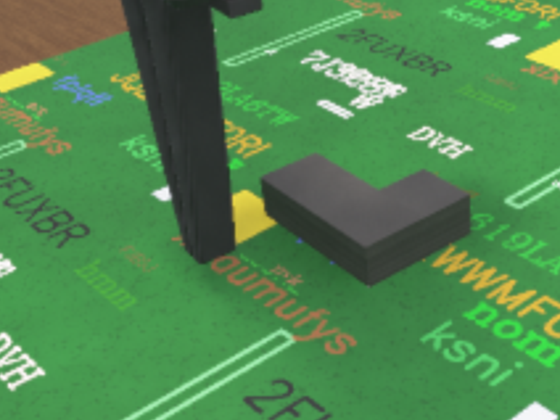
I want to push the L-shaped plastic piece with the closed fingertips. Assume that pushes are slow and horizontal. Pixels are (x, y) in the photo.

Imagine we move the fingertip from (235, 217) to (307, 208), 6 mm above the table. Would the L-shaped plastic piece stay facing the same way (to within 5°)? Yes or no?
No
